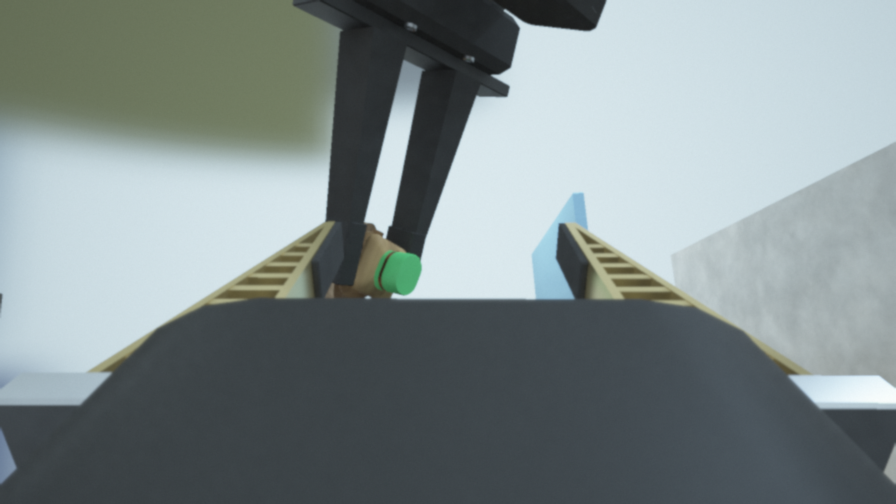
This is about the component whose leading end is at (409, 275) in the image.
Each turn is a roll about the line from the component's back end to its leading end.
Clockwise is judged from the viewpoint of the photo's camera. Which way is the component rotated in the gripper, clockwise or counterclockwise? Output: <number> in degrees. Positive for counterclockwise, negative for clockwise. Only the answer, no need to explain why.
-17
